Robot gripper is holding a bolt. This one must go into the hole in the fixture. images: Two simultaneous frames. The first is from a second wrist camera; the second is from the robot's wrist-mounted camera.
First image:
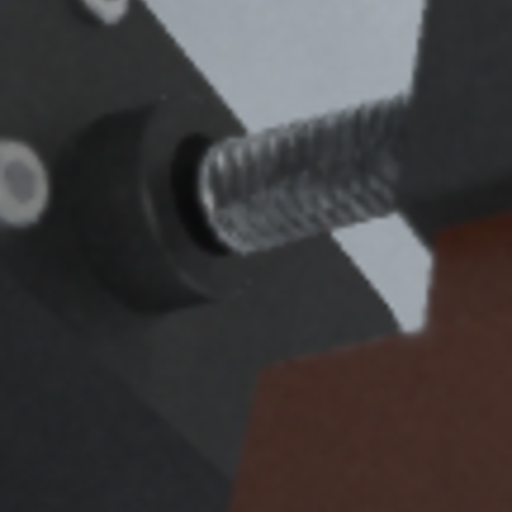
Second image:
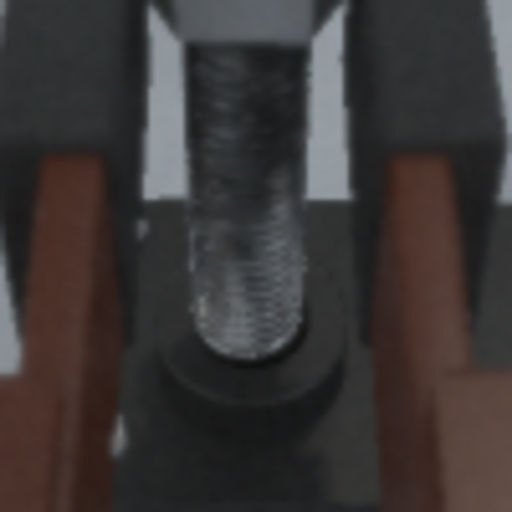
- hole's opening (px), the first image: [209, 194]
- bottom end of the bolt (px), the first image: [231, 197]
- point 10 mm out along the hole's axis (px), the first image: [311, 167]
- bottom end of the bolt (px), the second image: [246, 314]
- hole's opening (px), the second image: [251, 317]
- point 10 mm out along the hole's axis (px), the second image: [251, 253]
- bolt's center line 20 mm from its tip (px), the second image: [246, 174]
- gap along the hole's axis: 0.28 cm
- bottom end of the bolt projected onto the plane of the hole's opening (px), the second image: [246, 331]
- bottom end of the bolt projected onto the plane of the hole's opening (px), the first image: [202, 205]
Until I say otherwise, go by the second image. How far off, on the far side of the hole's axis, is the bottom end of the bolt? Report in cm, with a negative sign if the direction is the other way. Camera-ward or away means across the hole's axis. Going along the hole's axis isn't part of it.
-0.15
